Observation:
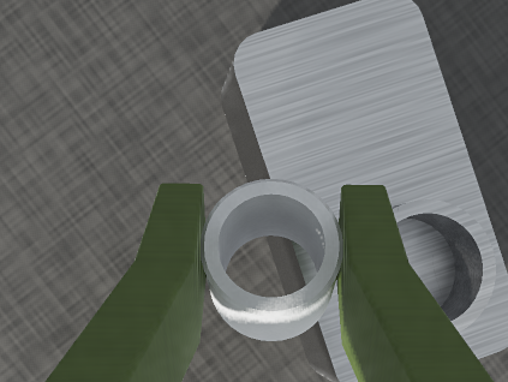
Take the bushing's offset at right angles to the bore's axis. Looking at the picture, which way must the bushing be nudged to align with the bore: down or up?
Up
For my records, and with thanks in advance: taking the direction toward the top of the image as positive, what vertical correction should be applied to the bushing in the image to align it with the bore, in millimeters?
+2.3 mm
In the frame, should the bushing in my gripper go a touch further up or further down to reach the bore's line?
up
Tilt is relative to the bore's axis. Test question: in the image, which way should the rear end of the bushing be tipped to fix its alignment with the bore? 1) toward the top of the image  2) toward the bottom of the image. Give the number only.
2
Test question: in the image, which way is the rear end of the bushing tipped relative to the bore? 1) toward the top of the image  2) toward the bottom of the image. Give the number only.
1
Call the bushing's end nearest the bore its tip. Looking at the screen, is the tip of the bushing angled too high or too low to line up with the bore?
Too low
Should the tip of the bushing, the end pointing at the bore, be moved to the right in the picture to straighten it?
No
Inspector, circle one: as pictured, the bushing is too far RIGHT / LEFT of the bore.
Left
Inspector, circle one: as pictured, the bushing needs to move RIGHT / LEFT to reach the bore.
Right
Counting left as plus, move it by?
-40.6 mm
